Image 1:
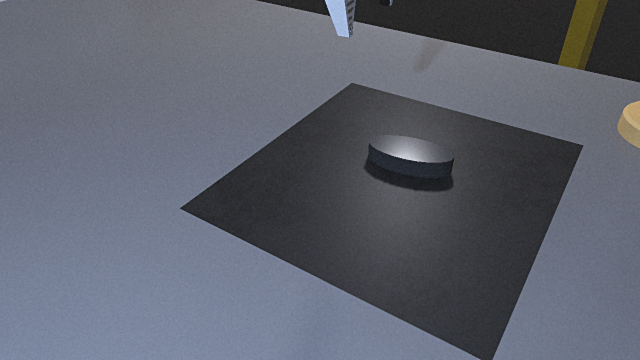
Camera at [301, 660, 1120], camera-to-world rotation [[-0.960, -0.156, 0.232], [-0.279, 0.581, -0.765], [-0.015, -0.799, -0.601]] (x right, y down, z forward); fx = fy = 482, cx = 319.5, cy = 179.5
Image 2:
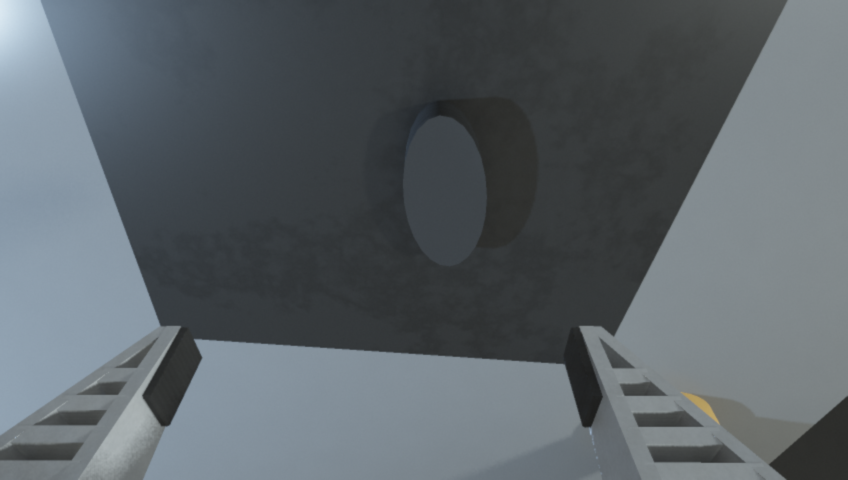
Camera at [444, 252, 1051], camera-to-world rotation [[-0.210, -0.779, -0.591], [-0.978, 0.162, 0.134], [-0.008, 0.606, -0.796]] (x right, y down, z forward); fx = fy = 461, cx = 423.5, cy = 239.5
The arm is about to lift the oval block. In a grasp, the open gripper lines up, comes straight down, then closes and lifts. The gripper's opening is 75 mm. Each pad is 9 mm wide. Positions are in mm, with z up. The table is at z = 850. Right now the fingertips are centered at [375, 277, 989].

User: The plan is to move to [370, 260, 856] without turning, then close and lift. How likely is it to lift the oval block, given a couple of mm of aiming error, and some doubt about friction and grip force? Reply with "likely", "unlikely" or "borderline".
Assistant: unlikely

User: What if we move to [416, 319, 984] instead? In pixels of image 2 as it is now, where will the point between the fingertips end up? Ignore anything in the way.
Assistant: [81, 191]

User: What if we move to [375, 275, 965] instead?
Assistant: [394, 264]

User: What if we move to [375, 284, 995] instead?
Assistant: [340, 370]

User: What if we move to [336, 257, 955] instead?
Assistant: [484, 326]
